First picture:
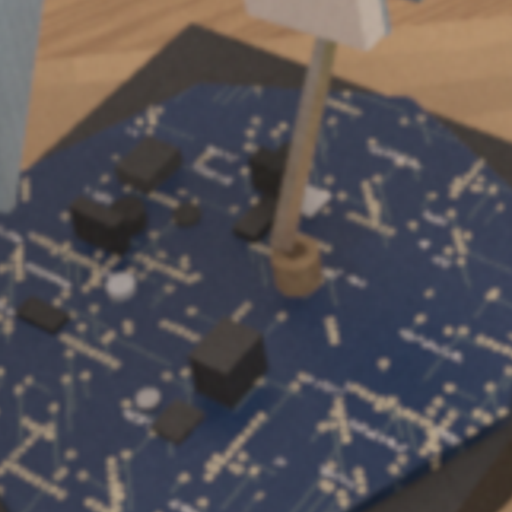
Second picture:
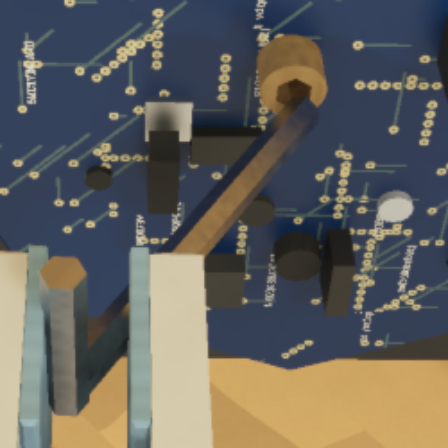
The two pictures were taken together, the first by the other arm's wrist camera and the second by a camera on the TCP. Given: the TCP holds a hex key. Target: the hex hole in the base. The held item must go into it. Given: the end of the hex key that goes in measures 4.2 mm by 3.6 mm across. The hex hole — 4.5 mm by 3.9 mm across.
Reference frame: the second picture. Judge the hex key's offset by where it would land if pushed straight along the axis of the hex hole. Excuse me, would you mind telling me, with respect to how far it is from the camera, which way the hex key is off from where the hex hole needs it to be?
Too far from the camera

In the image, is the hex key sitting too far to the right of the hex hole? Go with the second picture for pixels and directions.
Yes

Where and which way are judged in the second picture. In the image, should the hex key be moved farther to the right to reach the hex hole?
No

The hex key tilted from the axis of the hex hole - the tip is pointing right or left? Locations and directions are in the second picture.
right

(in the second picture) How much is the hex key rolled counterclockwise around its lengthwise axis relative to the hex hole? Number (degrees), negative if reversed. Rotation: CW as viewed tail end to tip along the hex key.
0

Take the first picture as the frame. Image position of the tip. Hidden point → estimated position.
(281, 248)

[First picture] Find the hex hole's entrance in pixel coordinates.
(294, 250)

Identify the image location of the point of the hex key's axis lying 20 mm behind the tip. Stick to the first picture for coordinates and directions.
(308, 124)

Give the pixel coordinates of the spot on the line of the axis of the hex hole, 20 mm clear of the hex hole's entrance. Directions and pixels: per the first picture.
(278, 153)

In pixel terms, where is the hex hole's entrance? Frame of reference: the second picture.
(293, 93)

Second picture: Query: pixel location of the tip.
(305, 109)

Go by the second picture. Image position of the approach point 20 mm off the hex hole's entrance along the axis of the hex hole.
(311, 217)

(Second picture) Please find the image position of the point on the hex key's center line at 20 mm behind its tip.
(216, 212)

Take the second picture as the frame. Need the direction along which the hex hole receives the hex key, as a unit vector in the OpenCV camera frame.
[0.02, -0.70, 0.72]

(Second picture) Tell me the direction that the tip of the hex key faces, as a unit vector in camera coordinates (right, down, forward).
[0.57, -0.59, 0.57]

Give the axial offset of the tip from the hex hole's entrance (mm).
1.0

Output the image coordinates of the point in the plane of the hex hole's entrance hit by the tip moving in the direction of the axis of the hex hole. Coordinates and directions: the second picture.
(305, 103)

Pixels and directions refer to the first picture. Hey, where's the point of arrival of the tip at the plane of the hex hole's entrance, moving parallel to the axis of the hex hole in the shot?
(281, 252)
